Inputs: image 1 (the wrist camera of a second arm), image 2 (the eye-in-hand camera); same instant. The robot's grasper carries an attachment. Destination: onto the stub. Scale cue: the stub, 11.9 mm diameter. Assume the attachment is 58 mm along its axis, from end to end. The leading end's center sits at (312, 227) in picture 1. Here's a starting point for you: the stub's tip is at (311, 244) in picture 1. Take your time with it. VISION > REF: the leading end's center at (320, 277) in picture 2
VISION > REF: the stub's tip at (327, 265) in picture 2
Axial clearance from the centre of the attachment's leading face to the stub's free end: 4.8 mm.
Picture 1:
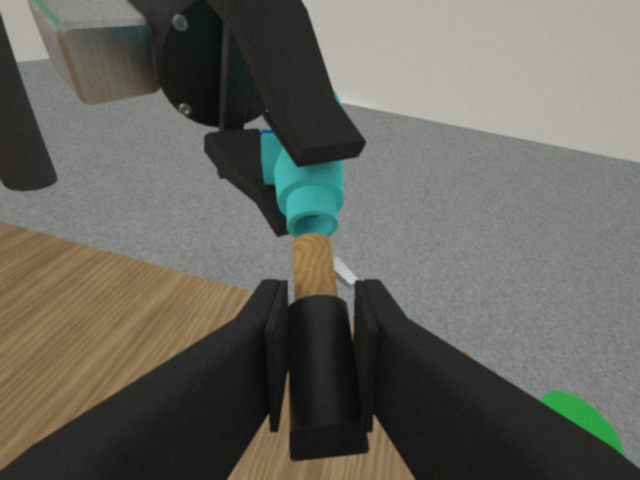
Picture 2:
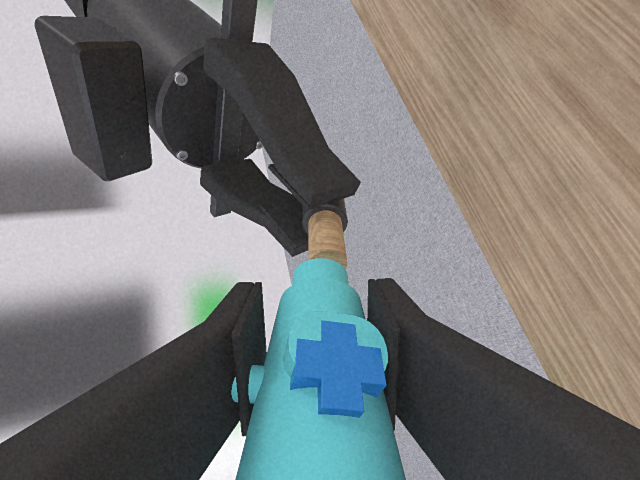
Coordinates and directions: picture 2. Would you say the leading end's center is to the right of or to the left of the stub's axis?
Left
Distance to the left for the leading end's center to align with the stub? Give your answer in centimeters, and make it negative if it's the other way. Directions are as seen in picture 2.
-0.24
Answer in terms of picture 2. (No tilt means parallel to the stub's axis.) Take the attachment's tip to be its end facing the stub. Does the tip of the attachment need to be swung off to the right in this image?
No.
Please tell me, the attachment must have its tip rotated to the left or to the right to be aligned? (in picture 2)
To the left.
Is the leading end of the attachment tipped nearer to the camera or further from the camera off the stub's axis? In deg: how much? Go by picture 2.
0°
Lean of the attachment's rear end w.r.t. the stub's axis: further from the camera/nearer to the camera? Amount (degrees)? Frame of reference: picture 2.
0°
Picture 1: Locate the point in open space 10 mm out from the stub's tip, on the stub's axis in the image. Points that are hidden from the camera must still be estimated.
(309, 219)
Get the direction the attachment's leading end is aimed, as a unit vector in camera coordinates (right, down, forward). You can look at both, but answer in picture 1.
[0.07, 0.82, -0.56]
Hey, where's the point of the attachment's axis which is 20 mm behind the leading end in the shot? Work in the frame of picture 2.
(320, 339)
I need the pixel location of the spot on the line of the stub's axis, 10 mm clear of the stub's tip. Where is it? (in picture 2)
(329, 290)
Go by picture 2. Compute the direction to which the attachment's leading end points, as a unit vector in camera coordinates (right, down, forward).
[0.00, -0.65, 0.76]
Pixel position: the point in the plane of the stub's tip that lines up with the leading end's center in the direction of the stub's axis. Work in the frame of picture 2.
(319, 265)
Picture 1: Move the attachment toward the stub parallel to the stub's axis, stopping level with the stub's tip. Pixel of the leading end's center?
(314, 239)
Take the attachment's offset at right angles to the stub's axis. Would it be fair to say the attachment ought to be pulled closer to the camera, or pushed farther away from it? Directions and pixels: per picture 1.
pushed
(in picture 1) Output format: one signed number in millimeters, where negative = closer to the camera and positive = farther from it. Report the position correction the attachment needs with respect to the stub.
2.3
